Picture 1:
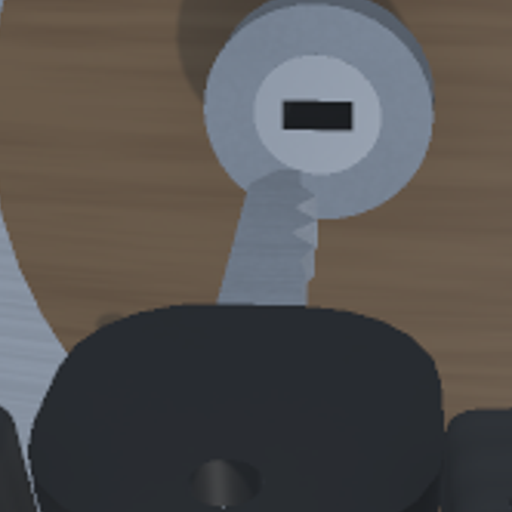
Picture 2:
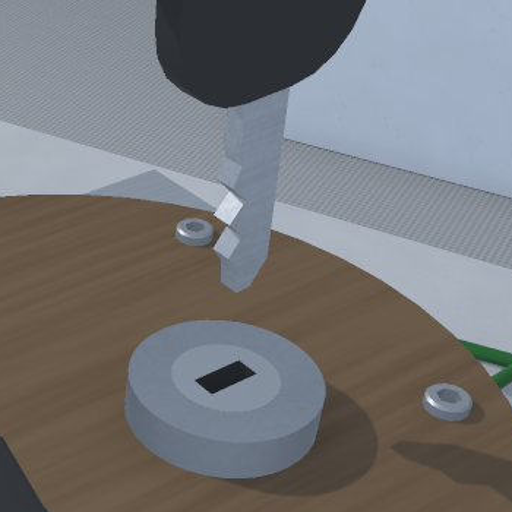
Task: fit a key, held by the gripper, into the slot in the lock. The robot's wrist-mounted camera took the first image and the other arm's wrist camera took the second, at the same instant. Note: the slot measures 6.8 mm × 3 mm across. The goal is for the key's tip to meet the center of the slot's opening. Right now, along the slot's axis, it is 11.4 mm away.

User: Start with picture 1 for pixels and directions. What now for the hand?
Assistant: Swing the key's back end 3° left, pivoting on its tip. Move the key 0.6 mm right and 2.2 mm closer to the camera. Then push it straight in.
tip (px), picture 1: [289, 182]
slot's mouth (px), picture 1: [317, 115]
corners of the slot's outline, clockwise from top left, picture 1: [281, 99], [353, 101], [352, 131], [282, 128]
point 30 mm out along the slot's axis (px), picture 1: [270, 267]
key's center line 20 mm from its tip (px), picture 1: [266, 299]
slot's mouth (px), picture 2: [225, 377]
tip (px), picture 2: [235, 284]
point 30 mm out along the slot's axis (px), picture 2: [264, 141]
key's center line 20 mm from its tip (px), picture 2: [253, 121]
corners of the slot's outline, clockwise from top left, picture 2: [193, 380], [238, 360], [257, 374], [211, 394]
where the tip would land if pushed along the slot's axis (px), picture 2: [222, 365]
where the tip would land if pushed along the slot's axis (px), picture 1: [305, 133]
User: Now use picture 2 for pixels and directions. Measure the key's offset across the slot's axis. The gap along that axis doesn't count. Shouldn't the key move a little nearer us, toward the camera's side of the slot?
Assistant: Yes
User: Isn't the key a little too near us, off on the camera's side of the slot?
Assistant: No
